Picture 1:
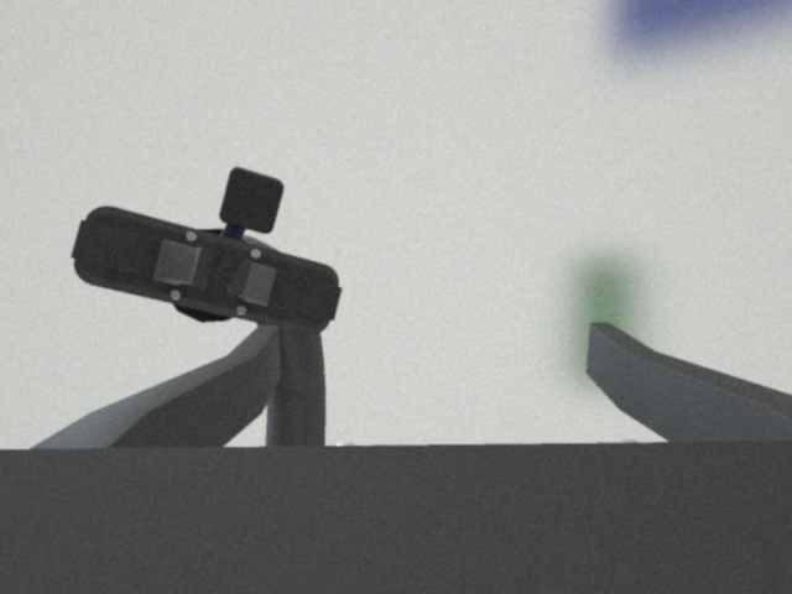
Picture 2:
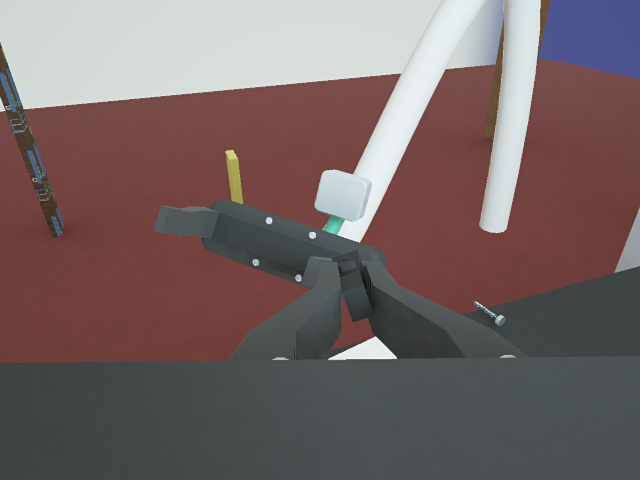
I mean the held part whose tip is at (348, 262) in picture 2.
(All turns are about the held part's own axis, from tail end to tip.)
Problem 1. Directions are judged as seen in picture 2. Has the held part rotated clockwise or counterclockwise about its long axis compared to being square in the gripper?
counterclockwise
